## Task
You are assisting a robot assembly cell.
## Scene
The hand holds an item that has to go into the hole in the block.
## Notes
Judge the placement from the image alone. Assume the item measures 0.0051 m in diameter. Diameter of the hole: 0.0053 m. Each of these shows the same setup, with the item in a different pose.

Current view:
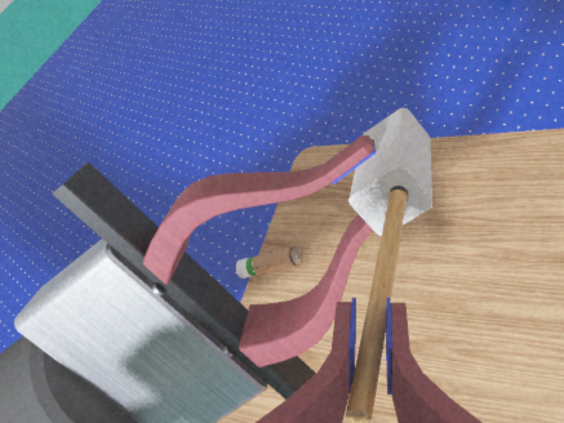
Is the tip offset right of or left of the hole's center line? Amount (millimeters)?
0.0 mm
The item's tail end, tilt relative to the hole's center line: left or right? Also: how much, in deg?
Left, 4°
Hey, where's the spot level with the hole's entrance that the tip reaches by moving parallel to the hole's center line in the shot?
[398, 194]
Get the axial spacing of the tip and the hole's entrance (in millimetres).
1.0 mm

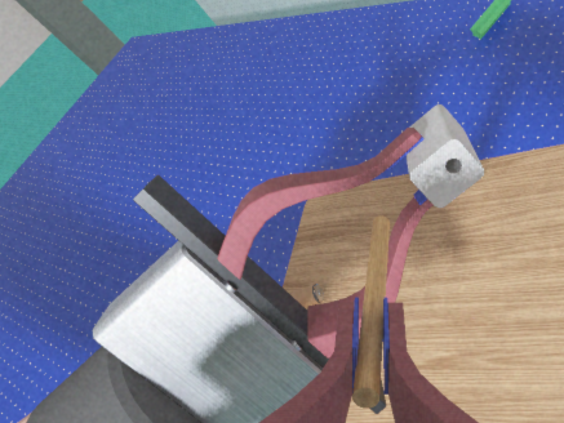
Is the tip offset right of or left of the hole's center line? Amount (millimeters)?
Left, 25.4 mm
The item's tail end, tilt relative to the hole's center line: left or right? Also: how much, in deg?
Left, 3°
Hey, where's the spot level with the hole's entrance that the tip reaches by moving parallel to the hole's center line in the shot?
[380, 195]
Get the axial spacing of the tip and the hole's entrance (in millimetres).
20.5 mm
